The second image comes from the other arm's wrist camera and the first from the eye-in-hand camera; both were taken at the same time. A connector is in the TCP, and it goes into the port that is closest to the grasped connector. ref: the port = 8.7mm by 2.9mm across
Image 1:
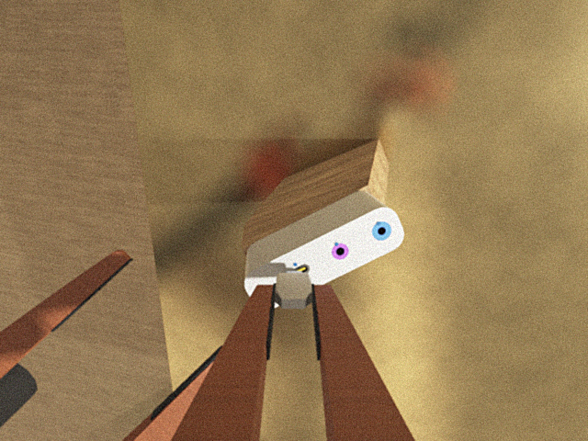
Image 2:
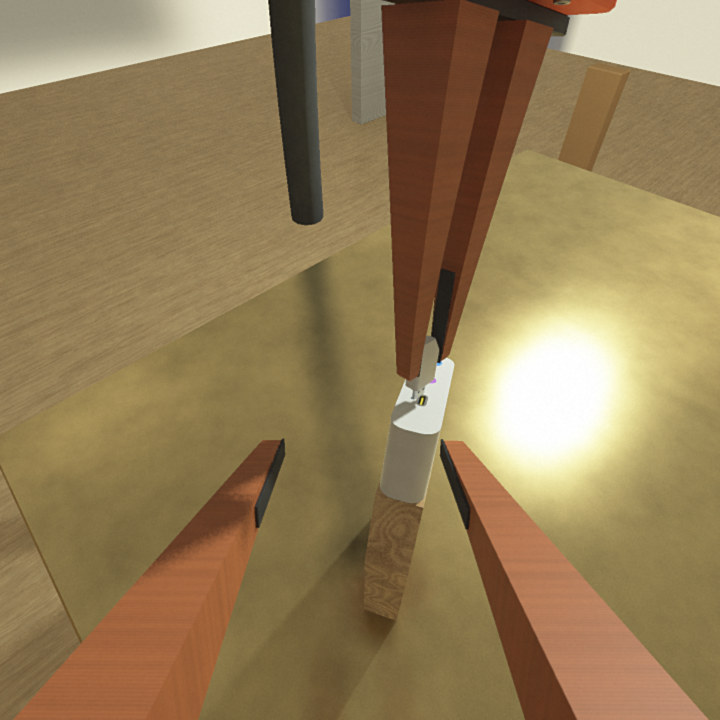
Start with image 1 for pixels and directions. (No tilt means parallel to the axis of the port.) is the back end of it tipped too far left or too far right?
left
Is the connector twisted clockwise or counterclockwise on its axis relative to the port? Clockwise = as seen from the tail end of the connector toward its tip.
clockwise
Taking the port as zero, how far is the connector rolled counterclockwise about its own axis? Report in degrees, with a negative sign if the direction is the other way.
-26
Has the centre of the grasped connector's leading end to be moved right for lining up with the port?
yes
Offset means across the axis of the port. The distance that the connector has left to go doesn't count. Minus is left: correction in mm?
3 mm
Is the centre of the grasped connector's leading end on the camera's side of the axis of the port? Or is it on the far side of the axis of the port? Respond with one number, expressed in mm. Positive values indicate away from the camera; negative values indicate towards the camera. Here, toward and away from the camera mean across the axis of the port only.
-1
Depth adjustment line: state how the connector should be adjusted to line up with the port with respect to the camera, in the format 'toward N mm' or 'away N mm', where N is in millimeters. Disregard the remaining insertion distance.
away 1 mm
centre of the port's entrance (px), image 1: (299, 271)
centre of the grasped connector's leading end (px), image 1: (293, 273)
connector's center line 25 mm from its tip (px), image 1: (293, 298)
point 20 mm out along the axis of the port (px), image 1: (304, 290)
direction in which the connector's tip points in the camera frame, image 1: [0.01, -0.27, 0.96]
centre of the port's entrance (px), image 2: (421, 400)
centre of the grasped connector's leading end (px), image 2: (418, 395)
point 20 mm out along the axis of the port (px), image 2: (429, 362)
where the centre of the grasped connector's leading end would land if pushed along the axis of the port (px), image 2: (416, 401)
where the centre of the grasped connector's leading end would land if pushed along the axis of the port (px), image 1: (292, 270)
